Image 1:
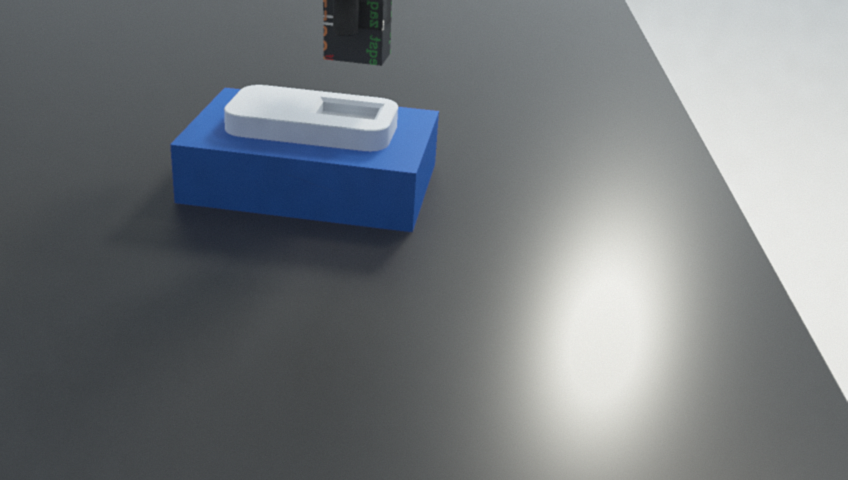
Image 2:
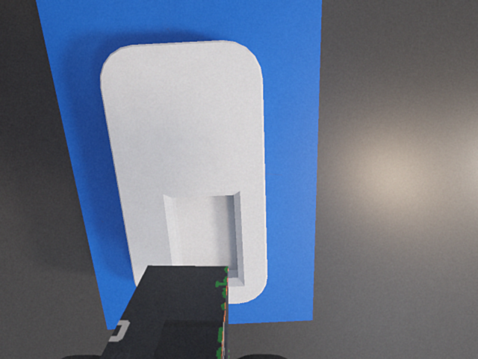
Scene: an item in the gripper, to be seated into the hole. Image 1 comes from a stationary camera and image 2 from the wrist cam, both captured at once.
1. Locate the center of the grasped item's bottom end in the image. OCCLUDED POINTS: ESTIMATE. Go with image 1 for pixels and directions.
(357, 56)

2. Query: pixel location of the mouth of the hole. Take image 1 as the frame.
(347, 108)

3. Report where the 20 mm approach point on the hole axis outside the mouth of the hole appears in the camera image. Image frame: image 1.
(348, 69)

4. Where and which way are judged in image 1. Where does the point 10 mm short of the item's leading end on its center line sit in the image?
(357, 36)

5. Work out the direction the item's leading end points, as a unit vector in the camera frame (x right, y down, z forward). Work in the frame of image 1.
[-0.04, 0.87, 0.50]

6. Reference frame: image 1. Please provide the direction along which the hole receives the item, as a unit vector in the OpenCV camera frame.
[-0.06, 0.87, 0.48]

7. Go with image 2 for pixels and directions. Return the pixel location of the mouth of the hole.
(206, 242)

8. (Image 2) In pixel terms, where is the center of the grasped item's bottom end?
(190, 318)

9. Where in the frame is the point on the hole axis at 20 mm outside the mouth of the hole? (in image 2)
(199, 281)

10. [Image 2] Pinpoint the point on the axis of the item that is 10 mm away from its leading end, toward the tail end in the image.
(183, 352)

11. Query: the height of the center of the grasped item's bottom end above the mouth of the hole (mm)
28

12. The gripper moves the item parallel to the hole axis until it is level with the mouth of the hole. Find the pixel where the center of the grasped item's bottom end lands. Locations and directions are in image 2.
(202, 255)

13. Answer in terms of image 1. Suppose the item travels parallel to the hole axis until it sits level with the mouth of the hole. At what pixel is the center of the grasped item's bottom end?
(355, 110)

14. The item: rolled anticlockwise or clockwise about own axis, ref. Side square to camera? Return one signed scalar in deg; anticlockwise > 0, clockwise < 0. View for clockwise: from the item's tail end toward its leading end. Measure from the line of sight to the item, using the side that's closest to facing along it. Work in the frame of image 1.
-15

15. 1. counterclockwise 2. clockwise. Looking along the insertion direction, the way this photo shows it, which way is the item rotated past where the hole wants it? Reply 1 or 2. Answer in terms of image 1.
2

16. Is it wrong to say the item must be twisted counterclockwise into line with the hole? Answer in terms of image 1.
No

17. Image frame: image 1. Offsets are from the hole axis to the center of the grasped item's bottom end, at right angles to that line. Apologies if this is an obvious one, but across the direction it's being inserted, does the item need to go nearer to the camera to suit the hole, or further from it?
further

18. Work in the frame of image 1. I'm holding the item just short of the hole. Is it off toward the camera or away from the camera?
It's off toward the camera.

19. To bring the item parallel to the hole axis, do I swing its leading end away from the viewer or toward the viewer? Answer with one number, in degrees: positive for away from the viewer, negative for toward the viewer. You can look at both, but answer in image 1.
-1

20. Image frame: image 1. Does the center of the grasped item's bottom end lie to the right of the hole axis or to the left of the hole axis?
Right

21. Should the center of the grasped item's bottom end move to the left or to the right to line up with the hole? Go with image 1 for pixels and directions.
Left
